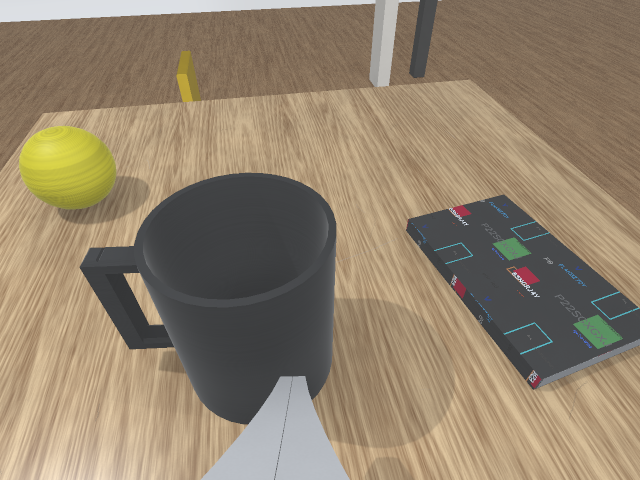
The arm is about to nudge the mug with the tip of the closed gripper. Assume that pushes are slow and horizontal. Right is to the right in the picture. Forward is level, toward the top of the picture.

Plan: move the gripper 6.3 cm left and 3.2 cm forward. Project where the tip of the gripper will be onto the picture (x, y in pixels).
(156, 323)

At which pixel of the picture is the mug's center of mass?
(242, 310)

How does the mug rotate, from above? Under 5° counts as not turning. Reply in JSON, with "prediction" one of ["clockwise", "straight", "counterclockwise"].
{"prediction": "clockwise"}
